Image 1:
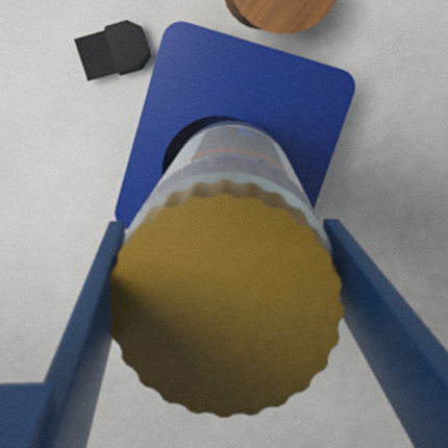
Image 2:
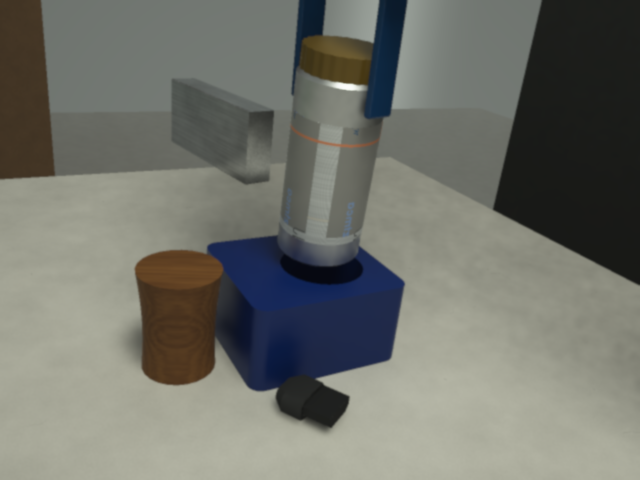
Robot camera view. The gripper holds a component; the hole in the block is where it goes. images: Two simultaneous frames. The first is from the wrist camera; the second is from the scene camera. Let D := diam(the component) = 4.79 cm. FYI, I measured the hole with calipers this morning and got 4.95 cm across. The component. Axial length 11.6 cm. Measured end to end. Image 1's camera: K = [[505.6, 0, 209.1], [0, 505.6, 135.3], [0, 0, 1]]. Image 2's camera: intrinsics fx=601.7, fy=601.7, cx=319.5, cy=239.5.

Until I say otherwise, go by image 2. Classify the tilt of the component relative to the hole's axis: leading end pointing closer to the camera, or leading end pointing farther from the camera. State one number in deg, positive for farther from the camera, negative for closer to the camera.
7
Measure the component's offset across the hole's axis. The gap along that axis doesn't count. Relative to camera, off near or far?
Far
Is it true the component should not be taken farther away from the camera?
Yes
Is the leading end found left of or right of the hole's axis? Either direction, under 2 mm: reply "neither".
Left
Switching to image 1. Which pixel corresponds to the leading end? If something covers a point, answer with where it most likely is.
(232, 177)
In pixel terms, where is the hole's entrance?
(218, 171)
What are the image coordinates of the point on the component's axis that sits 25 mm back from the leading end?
(231, 192)
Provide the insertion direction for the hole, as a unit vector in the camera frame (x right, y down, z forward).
[-0.05, -0.20, 0.98]
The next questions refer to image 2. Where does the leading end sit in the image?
(317, 246)
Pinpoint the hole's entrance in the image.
(321, 264)
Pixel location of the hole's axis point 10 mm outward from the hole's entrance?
(323, 249)
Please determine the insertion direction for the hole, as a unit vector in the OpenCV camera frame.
[-0.10, 0.91, 0.40]
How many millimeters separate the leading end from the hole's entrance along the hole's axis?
10 mm
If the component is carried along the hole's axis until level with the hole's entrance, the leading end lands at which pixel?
(315, 261)
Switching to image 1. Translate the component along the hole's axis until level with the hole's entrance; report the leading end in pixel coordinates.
(230, 171)
